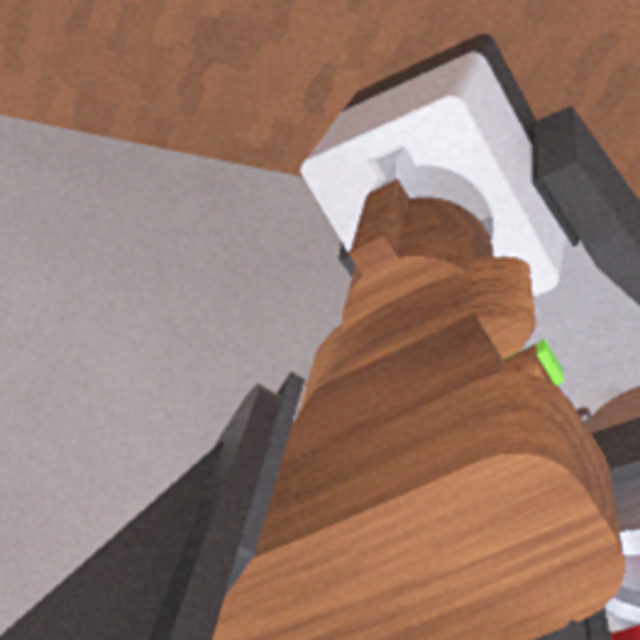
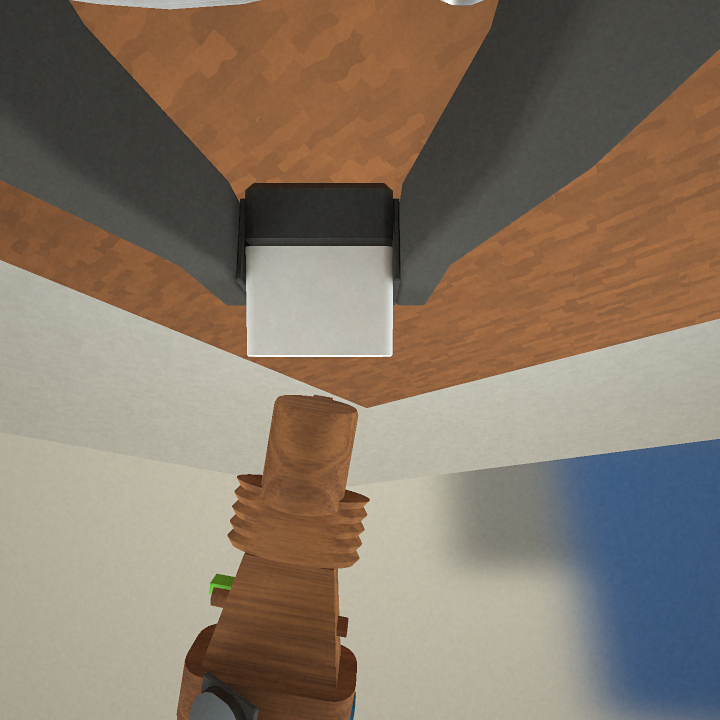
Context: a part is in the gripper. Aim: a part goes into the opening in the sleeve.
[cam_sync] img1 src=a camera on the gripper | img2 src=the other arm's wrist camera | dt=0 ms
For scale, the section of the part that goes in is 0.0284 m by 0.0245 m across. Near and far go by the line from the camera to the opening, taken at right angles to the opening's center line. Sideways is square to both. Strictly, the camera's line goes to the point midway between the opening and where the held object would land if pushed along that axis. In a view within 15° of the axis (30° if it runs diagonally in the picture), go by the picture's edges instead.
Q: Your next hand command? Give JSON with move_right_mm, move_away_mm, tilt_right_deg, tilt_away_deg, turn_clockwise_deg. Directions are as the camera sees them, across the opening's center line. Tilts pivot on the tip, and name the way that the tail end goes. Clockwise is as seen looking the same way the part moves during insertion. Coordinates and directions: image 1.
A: {"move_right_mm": -1.9, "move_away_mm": 1.9, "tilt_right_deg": -6, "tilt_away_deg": 8, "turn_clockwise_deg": 1}
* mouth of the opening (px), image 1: [429, 226]
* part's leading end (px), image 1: [427, 258]
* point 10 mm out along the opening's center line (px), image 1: [419, 250]
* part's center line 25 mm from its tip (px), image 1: [419, 318]
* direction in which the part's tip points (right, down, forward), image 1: [-0.01, -0.29, 0.96]
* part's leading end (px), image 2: [317, 403]
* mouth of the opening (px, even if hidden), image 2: [326, 353]
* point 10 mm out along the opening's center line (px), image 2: [326, 387]
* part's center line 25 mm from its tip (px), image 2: [303, 486]
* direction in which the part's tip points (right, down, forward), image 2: [0.17, -0.98, -0.07]
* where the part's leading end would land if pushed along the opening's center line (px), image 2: [317, 353]
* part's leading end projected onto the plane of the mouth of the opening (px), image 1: [442, 222]
